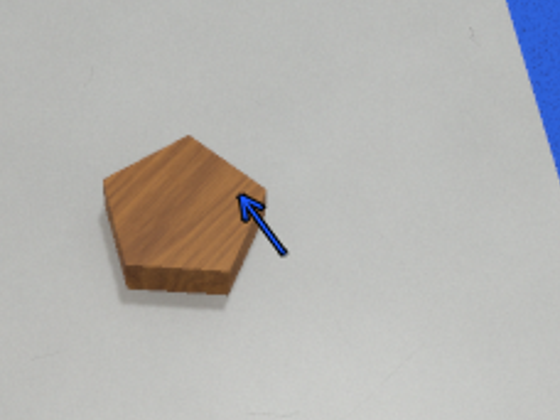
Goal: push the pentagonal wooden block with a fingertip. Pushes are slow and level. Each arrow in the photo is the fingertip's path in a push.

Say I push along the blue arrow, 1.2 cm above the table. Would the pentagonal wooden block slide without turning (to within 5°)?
No
